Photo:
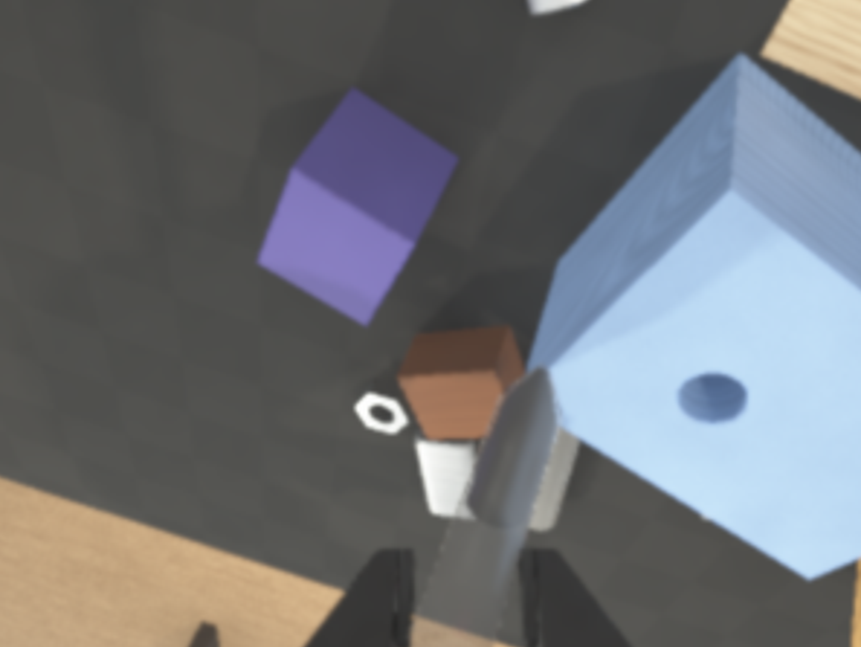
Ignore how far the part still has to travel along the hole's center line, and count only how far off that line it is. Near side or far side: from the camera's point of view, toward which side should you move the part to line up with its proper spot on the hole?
Far side

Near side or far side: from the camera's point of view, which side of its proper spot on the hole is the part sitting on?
Near side

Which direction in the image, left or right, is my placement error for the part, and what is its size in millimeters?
Left, 36 mm

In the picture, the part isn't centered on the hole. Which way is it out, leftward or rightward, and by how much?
Leftward, 36 mm

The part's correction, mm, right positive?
36 mm

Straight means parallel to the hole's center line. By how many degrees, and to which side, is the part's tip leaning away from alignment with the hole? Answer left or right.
2 degrees, right
